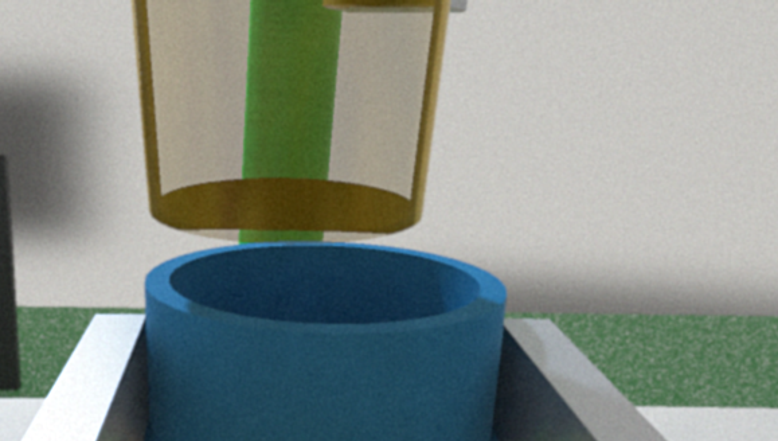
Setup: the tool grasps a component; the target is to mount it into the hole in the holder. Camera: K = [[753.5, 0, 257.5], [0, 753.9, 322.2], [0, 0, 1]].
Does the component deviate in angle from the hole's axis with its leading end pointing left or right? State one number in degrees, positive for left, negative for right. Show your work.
Leading end at [285, 208]
20 mm back along its center line: [288, 69]
If it were straight, that would be at [287, 69]
The difference has a component of 0.6 px right
At about 6.96 px/mm, that's 0.6 / 6.96 = 0.1 mm
Its rear end leans asin(0.1 / 20) = 0° that way
=> 0
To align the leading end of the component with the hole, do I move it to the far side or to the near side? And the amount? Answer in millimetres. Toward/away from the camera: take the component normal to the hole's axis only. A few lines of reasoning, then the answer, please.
Leading end at [285, 208], hole at [322, 277]
Gap along the axis ≈ 11.8 mm
Pushed straight in, it lands at [283, 282]
Its miss has a component of 6.6 px to the near side
Scale that way ≈ 1.58 px/mm
Offset = 6.6 / 1.58 = 4.2 mm
=> 4.2 mm to the far side
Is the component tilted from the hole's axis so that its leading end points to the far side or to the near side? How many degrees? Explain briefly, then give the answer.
If it were straight, the component would be seen about 81° from end-on
It's seen about 77° from end-on
Its rear end leans 81 - 77 = 4° to the near side, so its leading end points to the far side
=> 4 deg to the far side
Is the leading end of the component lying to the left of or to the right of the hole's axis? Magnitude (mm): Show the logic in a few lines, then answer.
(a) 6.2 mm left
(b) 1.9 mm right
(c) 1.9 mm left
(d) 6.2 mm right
Leading end at [285, 208], hole at [322, 277]
Gap along the axis ≈ 11.8 mm
Pushed straight in, it lands at [283, 282]
Its miss has a component of 38.7 px left
Scale that way ≈ 6.27 px/mm
Offset = 38.7 / 6.27 = 6.2 mm
=> a
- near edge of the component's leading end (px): [279, 244]
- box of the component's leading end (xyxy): [149, 182, 421, 244]
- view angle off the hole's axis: 76 deg
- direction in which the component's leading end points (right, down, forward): [-0.01, 0.93, 0.37]
